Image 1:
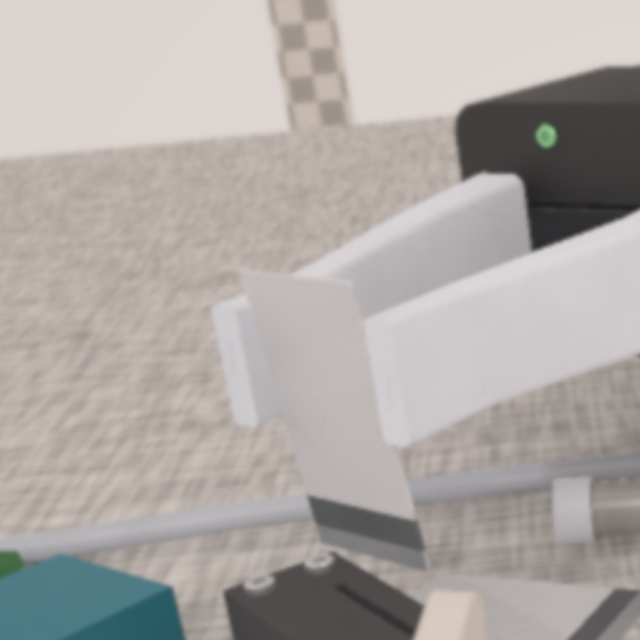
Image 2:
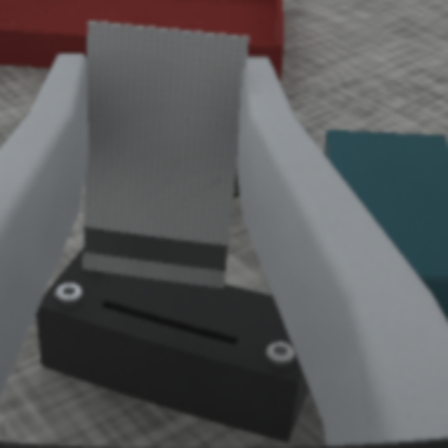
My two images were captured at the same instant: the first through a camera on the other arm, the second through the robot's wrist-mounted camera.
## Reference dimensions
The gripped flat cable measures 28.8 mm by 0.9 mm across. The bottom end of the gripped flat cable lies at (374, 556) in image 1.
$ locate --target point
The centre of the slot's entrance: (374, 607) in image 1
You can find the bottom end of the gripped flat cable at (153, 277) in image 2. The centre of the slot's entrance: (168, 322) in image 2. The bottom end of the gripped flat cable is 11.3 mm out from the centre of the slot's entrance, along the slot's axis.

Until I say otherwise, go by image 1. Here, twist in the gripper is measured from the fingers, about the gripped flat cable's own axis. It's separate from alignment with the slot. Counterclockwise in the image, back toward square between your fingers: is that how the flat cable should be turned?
Yes

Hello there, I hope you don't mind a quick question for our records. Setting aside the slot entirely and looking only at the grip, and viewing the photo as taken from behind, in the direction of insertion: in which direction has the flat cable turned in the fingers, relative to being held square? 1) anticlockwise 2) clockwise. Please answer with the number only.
2

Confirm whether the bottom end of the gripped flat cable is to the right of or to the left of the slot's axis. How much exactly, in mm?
right, 1.7 mm

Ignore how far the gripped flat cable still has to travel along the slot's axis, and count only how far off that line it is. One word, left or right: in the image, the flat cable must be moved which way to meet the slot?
left

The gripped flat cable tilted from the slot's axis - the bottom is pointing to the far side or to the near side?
far side

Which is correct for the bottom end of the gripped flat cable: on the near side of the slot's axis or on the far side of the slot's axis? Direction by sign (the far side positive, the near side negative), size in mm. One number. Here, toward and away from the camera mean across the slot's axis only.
-3.1

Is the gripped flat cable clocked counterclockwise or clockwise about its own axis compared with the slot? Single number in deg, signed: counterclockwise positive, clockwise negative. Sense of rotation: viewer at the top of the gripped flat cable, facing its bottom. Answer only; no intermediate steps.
13

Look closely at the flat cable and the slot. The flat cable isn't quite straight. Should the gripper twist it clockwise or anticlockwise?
clockwise

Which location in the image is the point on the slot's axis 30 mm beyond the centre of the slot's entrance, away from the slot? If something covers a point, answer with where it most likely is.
(346, 453)

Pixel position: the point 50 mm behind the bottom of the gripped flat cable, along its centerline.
(297, 289)

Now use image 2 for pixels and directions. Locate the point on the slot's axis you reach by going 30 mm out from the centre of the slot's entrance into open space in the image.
(171, 205)

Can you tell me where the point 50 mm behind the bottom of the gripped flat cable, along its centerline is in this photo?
(166, 41)

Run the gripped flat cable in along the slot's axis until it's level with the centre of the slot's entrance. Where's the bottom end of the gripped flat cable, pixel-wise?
(152, 318)

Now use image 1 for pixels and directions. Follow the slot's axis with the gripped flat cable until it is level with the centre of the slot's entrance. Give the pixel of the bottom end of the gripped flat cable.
(385, 613)
